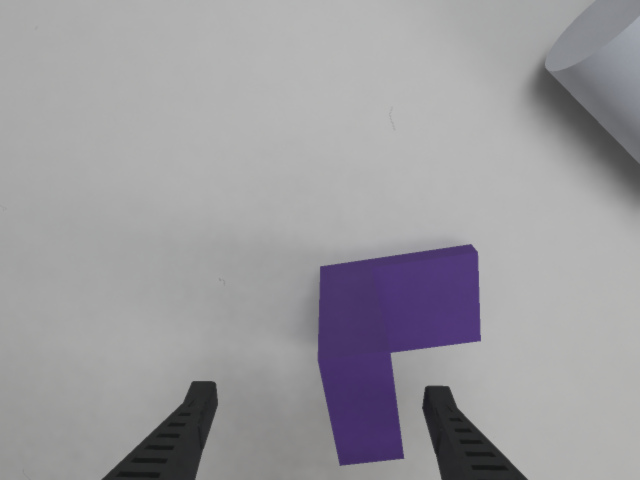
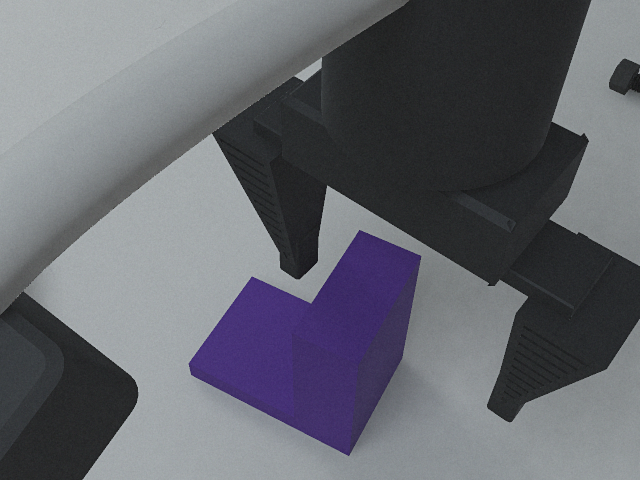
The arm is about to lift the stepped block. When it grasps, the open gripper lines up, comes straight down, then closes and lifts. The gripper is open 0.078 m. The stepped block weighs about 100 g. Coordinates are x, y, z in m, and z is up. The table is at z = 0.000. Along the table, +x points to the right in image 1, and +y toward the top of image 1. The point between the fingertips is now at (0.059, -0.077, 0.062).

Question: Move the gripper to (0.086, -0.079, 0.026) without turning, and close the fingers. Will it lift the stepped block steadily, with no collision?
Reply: Yes.
